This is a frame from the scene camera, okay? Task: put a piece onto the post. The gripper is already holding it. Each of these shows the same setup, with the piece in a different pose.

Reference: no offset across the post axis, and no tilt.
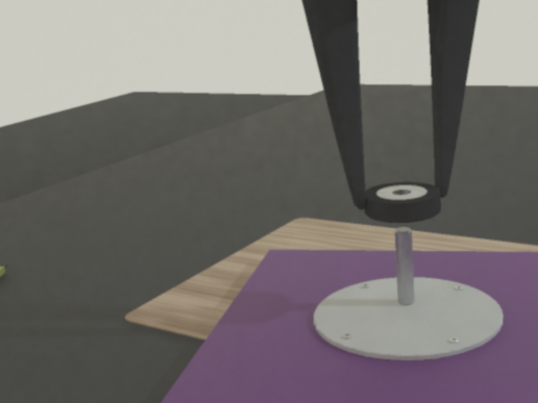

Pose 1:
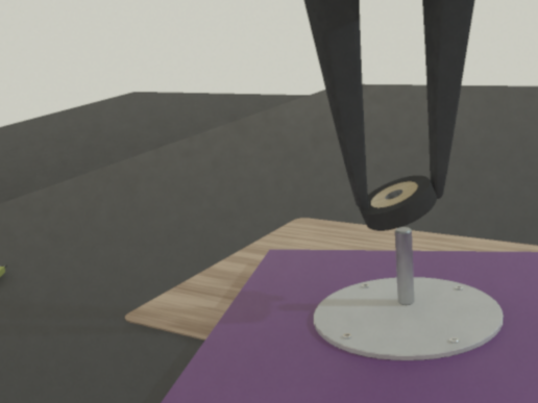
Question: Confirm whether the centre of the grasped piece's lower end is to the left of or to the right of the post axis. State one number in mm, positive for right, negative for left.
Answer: -0.5
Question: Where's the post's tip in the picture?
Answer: [403, 229]

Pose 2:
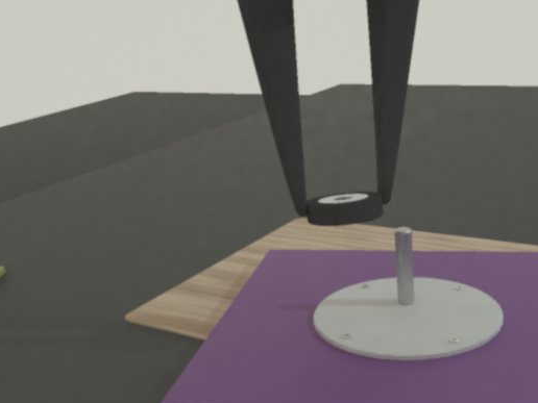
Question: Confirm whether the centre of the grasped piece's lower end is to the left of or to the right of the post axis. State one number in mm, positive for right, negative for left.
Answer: -31.3
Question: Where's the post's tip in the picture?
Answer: [403, 229]

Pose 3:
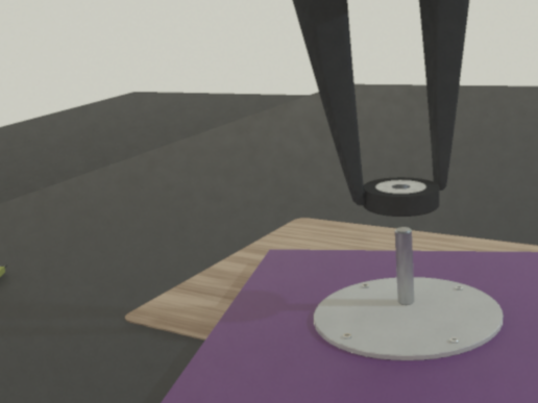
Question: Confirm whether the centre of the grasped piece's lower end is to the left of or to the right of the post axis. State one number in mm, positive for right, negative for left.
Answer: -0.8
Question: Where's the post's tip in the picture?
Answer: [403, 229]

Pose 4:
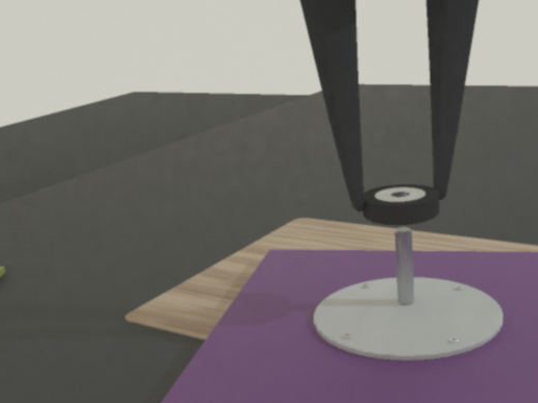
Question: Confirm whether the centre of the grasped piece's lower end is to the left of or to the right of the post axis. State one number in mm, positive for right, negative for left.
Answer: -0.9
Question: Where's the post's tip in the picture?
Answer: [403, 229]

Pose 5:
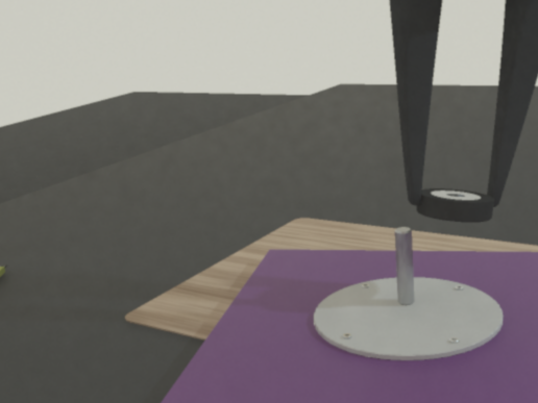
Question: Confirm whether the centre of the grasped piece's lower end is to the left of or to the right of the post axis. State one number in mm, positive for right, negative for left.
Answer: 27.8
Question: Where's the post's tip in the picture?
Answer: [403, 229]

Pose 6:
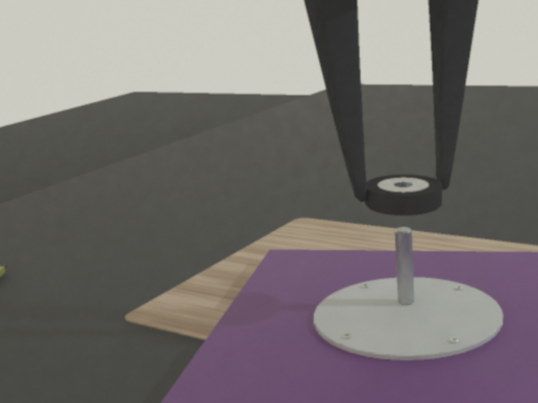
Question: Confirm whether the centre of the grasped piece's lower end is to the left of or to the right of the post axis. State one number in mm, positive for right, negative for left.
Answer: 0.6
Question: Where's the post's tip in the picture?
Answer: [403, 229]

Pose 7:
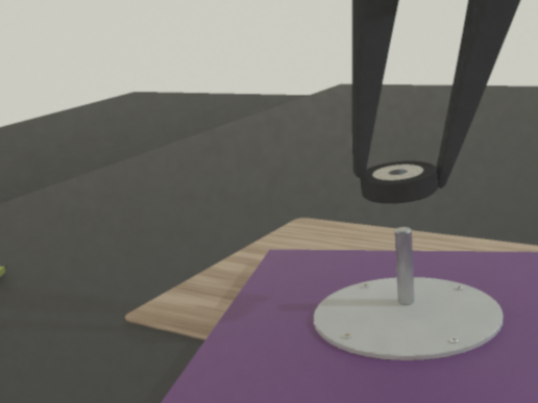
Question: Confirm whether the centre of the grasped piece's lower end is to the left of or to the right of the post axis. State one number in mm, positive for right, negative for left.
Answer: -1.0
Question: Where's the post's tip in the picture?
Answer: [403, 229]
